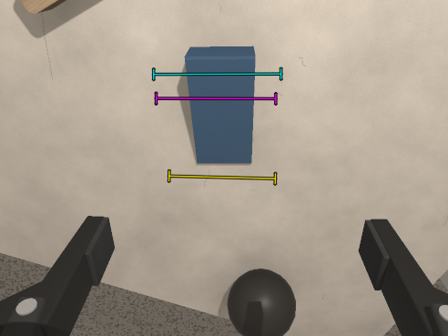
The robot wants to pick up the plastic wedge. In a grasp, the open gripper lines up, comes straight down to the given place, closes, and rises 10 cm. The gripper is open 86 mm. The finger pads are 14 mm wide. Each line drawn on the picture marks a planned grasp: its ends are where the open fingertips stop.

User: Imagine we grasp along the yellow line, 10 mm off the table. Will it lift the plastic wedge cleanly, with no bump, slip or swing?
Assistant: No.
